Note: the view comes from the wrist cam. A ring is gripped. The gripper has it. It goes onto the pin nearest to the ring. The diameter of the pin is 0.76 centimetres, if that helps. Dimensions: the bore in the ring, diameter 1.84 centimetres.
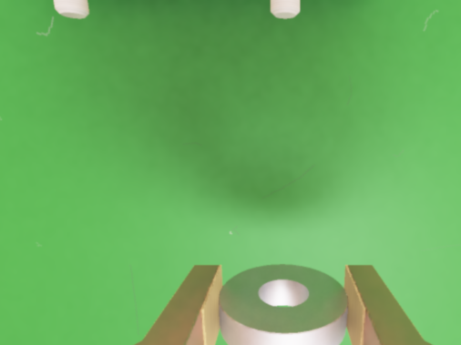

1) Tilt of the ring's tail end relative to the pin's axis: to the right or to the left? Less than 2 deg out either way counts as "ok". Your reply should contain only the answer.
ok

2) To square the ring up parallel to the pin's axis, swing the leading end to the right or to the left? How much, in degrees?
1.2 deg left

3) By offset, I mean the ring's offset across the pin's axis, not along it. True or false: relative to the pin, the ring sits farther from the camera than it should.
True

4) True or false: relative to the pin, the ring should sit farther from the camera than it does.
False

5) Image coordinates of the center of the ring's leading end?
x=283, y=292

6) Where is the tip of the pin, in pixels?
x=285, y=15

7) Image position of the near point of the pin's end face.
x=285, y=12

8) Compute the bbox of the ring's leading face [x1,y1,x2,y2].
[218, 263, 348, 333]

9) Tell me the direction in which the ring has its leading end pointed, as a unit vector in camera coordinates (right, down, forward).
[0.02, -0.96, -0.28]

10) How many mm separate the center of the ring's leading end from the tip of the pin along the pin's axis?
88 mm

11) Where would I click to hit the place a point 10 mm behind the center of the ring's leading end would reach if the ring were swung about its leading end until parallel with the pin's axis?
x=283, y=316

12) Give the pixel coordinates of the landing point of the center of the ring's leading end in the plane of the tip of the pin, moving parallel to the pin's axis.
x=283, y=23

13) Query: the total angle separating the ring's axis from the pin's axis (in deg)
1.2
